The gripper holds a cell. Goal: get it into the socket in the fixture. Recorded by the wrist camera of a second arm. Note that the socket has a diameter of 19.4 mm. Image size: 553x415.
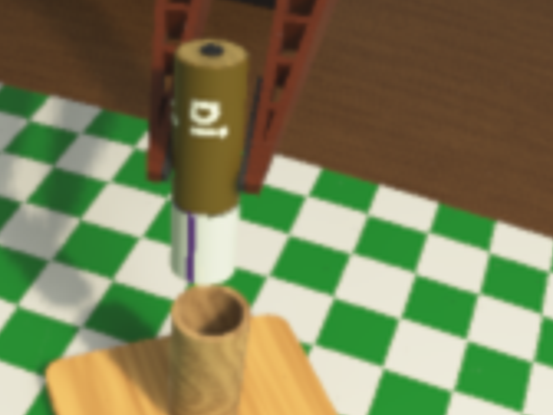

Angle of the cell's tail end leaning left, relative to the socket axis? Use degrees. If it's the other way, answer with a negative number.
1
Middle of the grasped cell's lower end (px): x=202, y=266
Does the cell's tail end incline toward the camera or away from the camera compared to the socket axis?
Away
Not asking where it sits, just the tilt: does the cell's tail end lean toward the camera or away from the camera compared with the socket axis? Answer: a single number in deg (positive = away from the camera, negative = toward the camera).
8
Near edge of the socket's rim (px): x=209, y=336
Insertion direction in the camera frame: [-0.01, 0.67, 0.74]
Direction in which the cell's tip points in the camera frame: [0.00, 0.77, 0.64]
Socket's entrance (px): x=211, y=312
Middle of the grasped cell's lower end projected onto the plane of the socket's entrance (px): x=199, y=308
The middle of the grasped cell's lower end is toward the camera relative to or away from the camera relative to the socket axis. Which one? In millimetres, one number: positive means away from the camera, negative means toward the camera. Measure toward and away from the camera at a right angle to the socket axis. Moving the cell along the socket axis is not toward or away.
1.1
